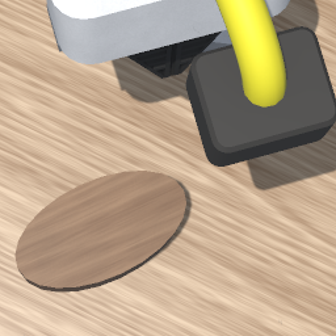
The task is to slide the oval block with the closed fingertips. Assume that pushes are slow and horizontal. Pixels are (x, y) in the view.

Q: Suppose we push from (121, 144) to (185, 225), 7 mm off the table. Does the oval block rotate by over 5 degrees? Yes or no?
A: Yes

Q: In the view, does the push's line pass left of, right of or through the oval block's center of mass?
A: Right of it

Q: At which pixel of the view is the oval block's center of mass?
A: (100, 232)

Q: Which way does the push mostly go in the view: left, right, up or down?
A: down
